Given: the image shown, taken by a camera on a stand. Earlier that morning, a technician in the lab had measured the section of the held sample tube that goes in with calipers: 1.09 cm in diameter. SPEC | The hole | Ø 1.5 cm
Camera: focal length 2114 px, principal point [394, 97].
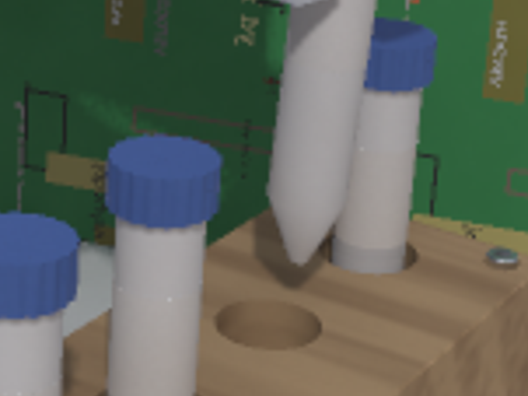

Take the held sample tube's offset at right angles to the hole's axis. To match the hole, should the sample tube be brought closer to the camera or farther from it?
Closer

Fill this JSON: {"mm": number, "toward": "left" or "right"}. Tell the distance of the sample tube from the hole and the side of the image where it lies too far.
{"mm": 3.4, "toward": "right"}

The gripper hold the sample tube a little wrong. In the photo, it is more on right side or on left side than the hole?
Right side

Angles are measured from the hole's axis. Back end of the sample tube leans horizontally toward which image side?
Right

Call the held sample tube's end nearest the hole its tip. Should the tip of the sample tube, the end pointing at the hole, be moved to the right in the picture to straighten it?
Yes

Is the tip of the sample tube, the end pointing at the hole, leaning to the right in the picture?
No
